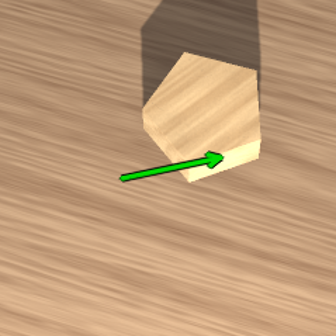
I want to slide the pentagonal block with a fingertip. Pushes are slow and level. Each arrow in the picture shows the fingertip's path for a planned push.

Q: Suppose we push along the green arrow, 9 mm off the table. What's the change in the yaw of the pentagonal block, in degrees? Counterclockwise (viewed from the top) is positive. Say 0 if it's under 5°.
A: 42
